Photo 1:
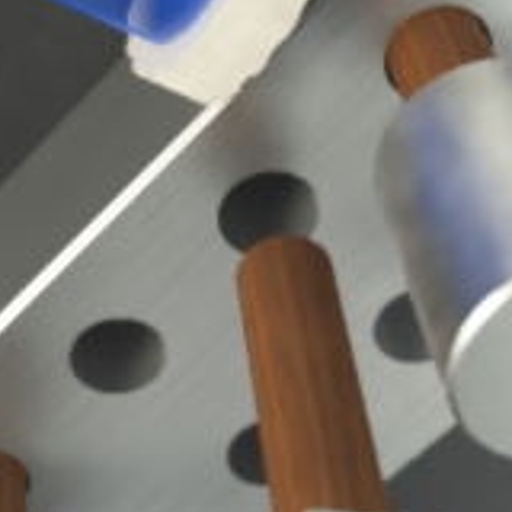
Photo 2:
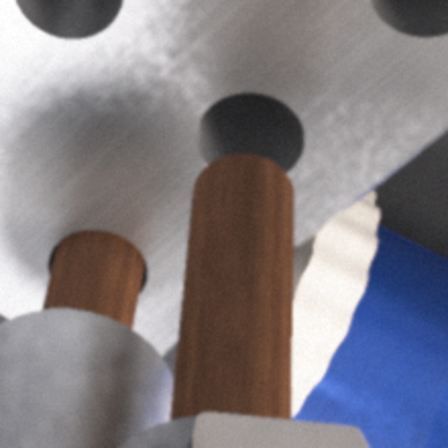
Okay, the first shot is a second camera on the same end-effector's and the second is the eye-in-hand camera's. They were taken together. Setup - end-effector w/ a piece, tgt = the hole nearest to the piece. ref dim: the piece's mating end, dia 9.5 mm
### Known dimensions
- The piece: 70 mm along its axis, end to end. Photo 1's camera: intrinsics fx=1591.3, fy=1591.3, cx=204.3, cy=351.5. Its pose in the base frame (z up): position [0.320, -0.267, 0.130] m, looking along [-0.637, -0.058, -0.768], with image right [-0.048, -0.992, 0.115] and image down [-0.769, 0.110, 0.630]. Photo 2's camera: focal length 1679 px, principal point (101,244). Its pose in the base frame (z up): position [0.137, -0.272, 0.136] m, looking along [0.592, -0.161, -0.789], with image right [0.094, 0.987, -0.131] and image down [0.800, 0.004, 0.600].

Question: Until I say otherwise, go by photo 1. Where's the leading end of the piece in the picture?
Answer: (284,274)
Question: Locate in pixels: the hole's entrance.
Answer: (268,215)
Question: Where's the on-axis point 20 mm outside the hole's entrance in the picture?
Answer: (300,337)
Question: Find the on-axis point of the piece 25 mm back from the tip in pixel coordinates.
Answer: (319,454)
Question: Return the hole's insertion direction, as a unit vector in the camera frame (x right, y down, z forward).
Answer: [-0.11, -0.63, 0.77]
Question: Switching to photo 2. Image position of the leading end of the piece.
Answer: (243,196)
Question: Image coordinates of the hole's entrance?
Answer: (250,138)
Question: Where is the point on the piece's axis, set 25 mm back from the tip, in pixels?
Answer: (233,368)
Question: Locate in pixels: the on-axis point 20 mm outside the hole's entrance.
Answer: (236,263)
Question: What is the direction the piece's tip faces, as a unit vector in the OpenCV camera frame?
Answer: [0.10, -0.58, 0.81]
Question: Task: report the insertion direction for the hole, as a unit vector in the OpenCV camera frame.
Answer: [0.13, -0.60, 0.79]
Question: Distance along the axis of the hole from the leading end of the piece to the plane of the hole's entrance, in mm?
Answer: 10.0 mm
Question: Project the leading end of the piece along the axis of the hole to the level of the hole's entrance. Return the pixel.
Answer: (249,137)
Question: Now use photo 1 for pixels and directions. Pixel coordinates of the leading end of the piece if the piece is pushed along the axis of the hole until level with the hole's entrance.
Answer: (269,216)
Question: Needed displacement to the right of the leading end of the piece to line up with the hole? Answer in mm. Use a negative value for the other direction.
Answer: 0.0
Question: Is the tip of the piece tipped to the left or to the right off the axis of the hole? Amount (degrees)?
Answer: right, 2°
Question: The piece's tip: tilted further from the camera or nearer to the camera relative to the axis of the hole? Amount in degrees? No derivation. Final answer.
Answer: nearer, 1°
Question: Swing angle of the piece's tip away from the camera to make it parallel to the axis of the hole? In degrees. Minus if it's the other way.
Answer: 1
